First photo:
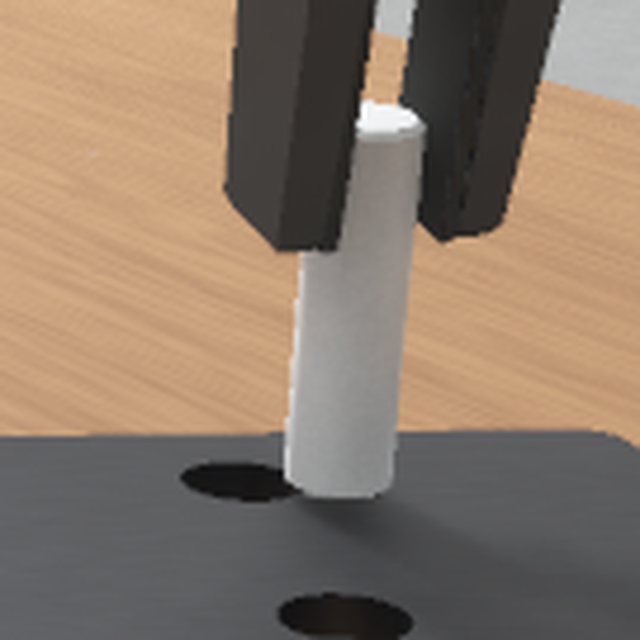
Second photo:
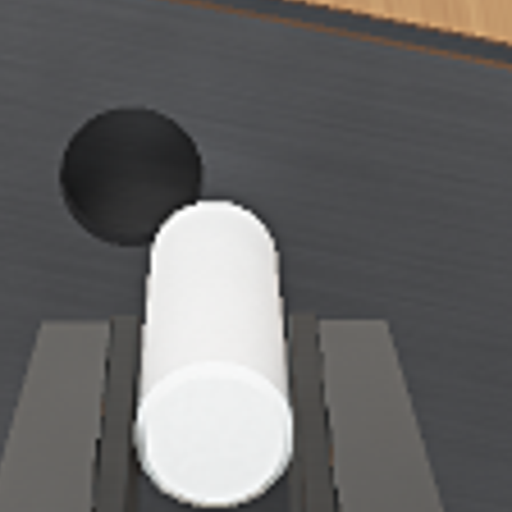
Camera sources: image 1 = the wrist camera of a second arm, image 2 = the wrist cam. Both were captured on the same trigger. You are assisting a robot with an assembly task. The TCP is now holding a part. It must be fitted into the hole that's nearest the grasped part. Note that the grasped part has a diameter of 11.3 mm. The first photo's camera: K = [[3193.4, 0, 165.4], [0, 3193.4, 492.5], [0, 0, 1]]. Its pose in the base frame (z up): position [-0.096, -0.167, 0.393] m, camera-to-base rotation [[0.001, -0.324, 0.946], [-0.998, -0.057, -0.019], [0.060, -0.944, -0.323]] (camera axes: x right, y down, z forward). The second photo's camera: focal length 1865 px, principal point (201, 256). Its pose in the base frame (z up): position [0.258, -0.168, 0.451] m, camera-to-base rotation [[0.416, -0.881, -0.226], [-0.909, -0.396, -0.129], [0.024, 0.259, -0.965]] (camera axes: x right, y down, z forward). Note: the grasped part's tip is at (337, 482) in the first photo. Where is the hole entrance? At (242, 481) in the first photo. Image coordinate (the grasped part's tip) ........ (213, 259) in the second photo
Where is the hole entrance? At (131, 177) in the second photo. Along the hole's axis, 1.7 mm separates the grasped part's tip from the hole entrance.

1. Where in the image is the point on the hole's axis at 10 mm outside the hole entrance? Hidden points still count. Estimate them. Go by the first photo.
(248, 391)
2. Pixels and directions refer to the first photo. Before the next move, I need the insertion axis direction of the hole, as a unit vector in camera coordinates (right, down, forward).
[-0.06, 0.94, 0.32]
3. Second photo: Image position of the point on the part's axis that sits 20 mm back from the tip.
(213, 339)
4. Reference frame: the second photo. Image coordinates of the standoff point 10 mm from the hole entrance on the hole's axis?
(130, 203)
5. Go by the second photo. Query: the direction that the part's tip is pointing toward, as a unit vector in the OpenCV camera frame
[0.01, -0.32, 0.95]
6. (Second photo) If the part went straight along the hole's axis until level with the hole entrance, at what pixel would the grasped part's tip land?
(213, 254)
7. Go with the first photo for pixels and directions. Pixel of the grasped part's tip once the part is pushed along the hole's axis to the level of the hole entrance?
(335, 497)
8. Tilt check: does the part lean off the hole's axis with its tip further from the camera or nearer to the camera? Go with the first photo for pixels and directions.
further
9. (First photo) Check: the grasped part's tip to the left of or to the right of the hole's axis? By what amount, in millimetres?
10.0 mm right
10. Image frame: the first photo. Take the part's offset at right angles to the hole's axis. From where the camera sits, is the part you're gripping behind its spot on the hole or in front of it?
In front
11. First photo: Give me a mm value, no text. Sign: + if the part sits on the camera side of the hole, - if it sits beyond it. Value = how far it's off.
2.9
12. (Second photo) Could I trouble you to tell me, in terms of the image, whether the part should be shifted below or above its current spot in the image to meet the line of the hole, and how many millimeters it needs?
Above, 7.3 mm
